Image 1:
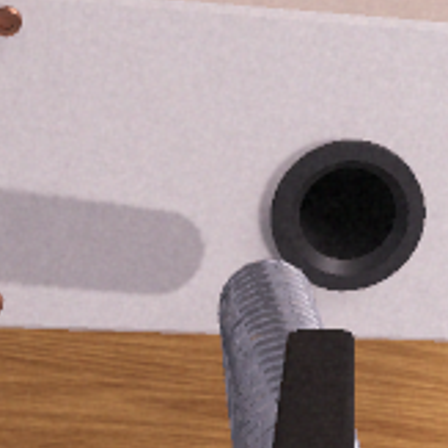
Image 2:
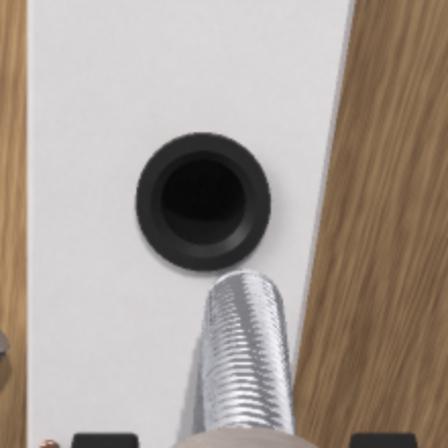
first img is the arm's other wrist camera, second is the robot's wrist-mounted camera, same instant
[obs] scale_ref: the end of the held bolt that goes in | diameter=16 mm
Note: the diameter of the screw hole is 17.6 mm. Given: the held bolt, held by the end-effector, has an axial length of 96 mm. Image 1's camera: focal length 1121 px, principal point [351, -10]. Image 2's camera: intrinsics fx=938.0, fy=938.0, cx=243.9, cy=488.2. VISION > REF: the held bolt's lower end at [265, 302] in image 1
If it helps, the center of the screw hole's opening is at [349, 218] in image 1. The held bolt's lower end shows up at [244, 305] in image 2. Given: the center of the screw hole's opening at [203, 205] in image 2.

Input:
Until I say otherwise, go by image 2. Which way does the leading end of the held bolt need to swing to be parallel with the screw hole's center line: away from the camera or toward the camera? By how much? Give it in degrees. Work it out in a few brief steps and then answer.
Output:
Leading end at [244, 305]
50 mm back along its center line: [244, 420]
If it were straight, that would be at [261, 420]
The difference has a component of 1.7 px toward the camera
At about 5.72 px/mm, that's 1.7 / 5.72 = 0.3 mm
Its tail end leans asin(0.3 / 50) = 0° that way
Answer: 0°
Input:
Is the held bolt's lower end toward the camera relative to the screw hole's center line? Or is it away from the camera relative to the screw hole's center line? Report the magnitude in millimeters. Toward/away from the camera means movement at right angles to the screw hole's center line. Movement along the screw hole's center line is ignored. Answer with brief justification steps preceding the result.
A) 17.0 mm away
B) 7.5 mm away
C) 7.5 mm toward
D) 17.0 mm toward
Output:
Image 2: leading end at [244, 305], screw hole at [203, 205]
Image 1: leading end at [265, 302], screw hole at [349, 218]
Let g be the gap along the axis, d the offset away from image 2's camera, and s the offset to the right in image 2
s ≈ 5.8 mm
In image 2 it looks 19.7 mm out along the axis: 0.25 g + 0.97 d - 0.06 s = 19.7
In image 1 it looks 7.2 mm out along the axis: 0.42 g - 0.23 d + 0.88 s = 7.2
Solving: g = 14.3 mm, d = 17.0 mm
Answer: A
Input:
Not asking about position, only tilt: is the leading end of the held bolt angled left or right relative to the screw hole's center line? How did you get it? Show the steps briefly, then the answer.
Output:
Leading end at [244, 305]
50 mm back along its center line: [244, 420]
If it were straight, that would be at [261, 420]
The difference has a component of 17.4 px left
At about 6.44 px/mm, that's 17.4 / 6.44 = 2.7 mm
Its tail end leans asin(2.7 / 50) = 3° that way, so its leading end points right
Answer: Right
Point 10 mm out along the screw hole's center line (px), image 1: [359, 242]
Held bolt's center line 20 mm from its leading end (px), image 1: [277, 360]
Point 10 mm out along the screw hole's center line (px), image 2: [204, 219]
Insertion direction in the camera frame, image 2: [-0.05, -0.52, 0.85]
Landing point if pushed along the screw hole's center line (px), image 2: [240, 282]
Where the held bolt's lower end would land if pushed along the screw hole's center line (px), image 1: [258, 264]
